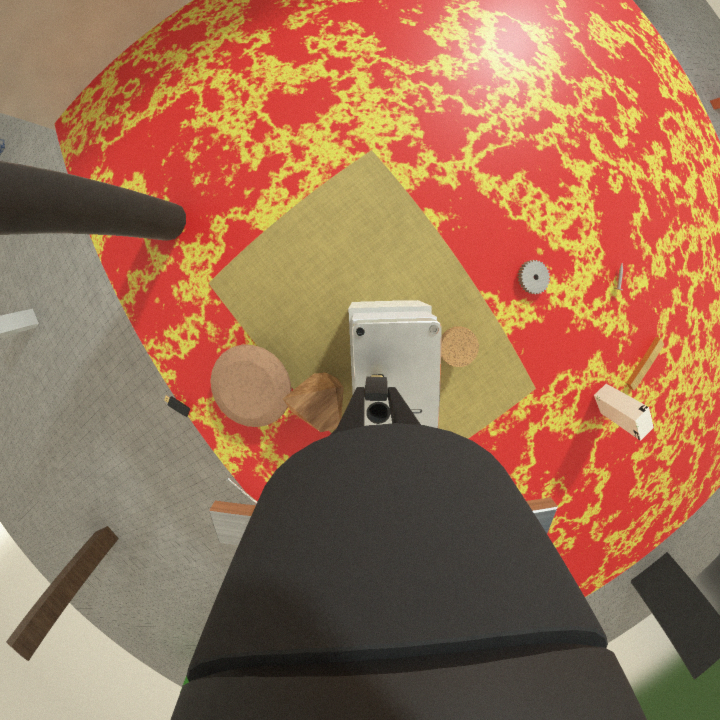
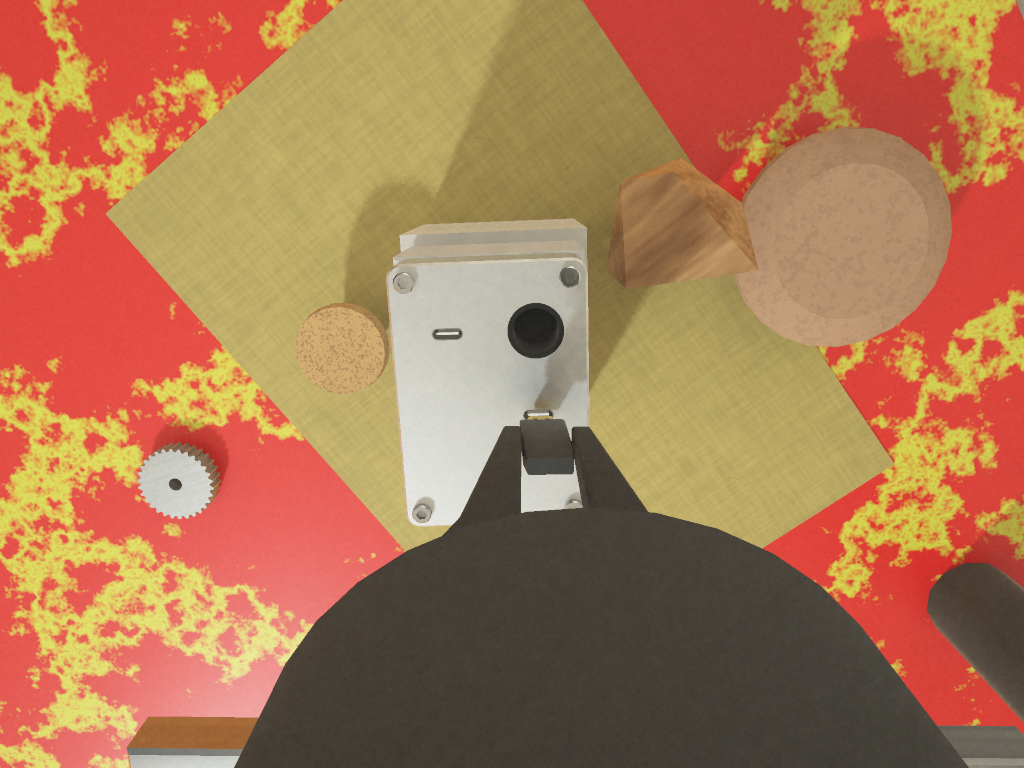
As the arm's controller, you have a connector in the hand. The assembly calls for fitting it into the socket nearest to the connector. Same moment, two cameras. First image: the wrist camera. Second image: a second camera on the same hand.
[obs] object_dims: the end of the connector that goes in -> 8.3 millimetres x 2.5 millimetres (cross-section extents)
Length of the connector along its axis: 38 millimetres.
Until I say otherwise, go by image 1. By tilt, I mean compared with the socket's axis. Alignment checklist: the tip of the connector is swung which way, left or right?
right
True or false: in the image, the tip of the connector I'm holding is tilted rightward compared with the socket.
True
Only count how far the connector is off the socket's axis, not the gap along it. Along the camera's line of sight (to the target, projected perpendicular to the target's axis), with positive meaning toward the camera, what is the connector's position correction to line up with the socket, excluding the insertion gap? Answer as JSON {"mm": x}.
{"mm": -0.7}
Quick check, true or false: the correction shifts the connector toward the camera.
False
